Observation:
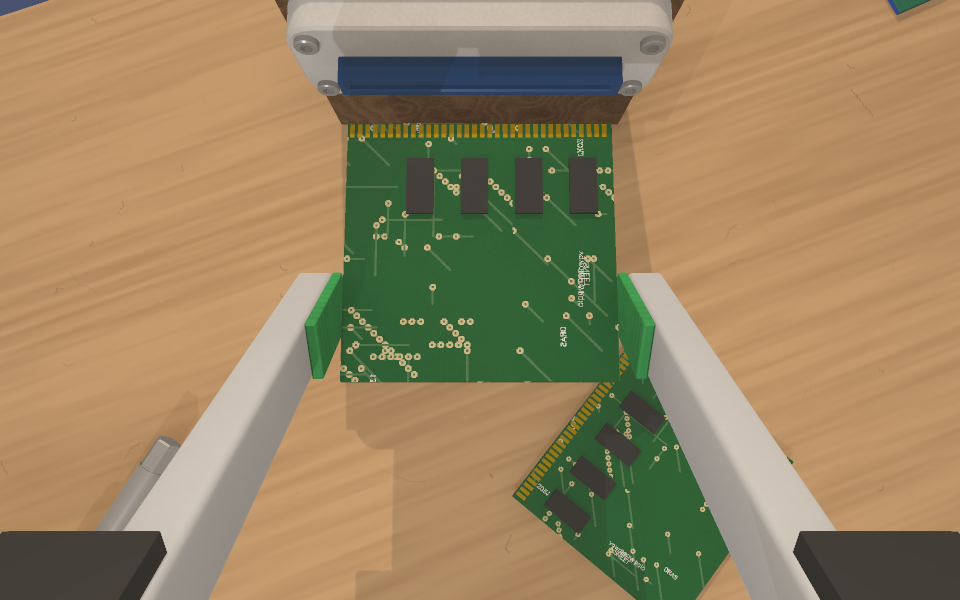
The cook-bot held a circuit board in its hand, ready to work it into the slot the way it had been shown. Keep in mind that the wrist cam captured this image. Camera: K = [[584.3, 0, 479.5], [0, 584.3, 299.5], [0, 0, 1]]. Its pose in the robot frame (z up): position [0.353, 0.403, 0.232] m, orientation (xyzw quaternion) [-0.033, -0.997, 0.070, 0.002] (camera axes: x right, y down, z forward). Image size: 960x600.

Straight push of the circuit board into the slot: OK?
Yes. It's lined up and straight, so guide it straight in.
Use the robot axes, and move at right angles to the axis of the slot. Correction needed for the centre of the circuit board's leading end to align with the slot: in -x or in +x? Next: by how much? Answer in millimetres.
-x, 0.1 mm
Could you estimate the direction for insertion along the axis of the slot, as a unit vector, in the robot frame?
[-0.07, -1.00, 0.00]
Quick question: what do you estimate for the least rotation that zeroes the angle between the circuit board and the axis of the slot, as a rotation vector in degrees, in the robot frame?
[0, 0, 0]
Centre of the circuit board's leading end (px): [479, 124]
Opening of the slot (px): [480, 88]
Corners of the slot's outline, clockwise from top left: [348, 85], [611, 85], [609, 90], [350, 90]
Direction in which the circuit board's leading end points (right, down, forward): [0.00, -0.99, 0.14]
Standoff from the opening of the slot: 10.1 mm
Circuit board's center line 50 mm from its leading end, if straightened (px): [479, 312]
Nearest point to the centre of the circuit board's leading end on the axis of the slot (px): [480, 124]
